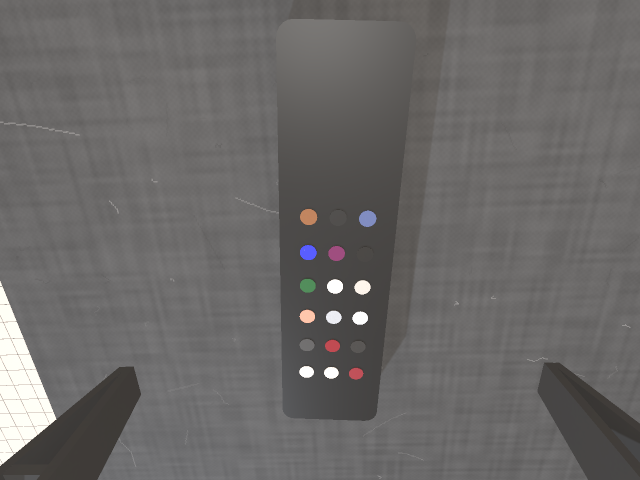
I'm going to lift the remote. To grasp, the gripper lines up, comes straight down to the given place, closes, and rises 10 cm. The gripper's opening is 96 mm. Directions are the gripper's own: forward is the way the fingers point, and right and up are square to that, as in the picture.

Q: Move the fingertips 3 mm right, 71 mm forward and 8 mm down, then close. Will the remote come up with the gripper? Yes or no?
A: No

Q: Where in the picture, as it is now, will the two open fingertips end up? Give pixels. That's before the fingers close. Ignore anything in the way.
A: (223, 271) and (458, 267)
